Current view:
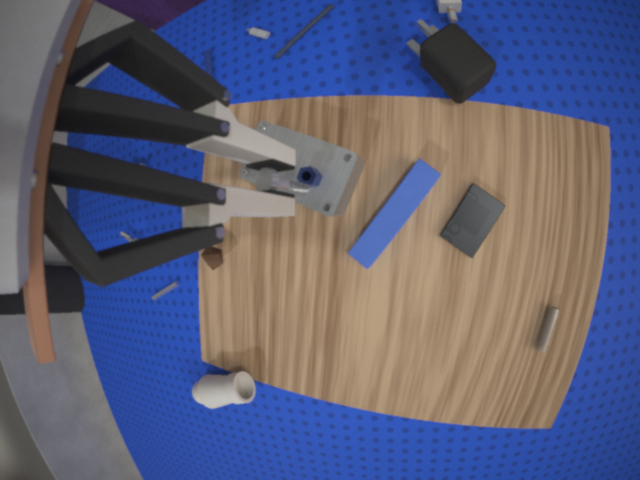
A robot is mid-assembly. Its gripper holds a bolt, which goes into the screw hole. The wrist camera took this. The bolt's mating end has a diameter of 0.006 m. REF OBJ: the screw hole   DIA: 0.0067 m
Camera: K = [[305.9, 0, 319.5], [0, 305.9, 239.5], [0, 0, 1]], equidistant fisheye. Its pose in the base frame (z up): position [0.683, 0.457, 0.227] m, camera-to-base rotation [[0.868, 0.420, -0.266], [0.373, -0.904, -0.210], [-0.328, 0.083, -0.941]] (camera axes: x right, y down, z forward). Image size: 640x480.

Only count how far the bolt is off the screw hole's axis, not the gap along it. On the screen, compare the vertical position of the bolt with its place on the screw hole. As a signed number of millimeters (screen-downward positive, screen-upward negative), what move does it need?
-8 mm
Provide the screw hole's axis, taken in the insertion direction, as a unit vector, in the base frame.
[0.00, 0.00, -1.00]
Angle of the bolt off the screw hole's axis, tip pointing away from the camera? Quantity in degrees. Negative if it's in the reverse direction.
-18
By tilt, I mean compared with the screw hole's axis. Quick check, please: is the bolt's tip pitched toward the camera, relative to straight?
Yes
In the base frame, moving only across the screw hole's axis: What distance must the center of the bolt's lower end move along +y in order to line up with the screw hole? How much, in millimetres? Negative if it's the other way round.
7
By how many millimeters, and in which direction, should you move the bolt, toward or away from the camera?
6 mm away from the camera
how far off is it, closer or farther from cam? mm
closer, 6 mm
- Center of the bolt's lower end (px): (305, 188)
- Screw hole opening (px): (306, 176)
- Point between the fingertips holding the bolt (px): (281, 183)
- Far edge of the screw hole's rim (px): (301, 174)
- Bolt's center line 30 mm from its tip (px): (271, 181)
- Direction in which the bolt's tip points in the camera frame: [0.60, 0.00, 0.80]
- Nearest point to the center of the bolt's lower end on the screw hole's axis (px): (301, 174)
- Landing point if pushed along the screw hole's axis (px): (310, 189)
